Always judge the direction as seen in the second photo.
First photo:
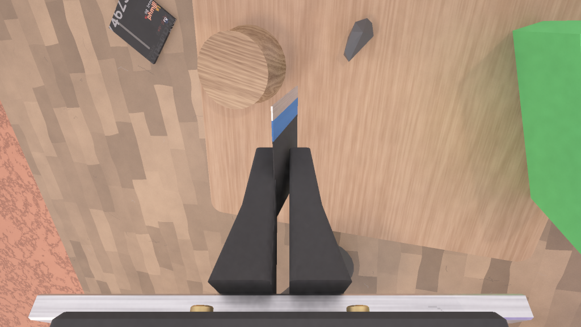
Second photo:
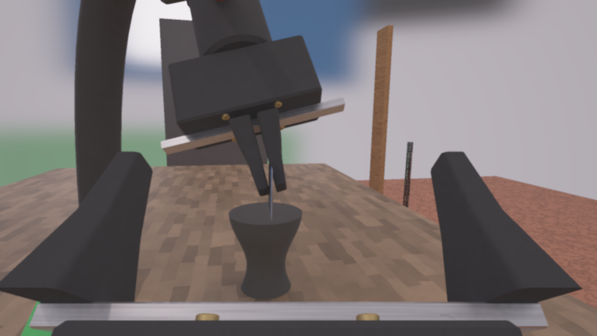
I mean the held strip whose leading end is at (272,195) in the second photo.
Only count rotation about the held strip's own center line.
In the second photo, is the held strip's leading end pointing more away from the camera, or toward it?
Toward
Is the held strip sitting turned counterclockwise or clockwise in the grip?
Clockwise
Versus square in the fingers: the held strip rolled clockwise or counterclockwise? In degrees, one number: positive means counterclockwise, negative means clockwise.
-15
